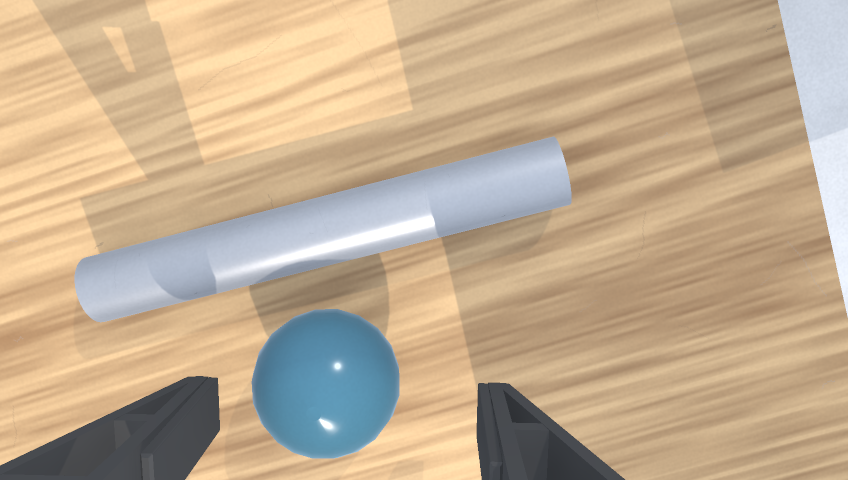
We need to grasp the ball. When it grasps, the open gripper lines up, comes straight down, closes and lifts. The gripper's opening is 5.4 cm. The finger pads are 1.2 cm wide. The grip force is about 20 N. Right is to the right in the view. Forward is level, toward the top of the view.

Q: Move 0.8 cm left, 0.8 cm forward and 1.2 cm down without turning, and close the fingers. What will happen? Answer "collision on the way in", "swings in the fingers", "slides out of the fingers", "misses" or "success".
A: success

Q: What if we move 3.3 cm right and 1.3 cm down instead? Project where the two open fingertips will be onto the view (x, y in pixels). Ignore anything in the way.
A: (380, 381) and (617, 386)

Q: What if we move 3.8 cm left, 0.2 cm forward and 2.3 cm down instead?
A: (95, 353) and (314, 358)

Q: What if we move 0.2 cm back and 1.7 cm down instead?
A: (243, 383) and (472, 388)

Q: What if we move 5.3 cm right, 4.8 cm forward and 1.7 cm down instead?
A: (472, 170) and (719, 175)

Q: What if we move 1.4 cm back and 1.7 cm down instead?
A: (245, 426) and (472, 432)
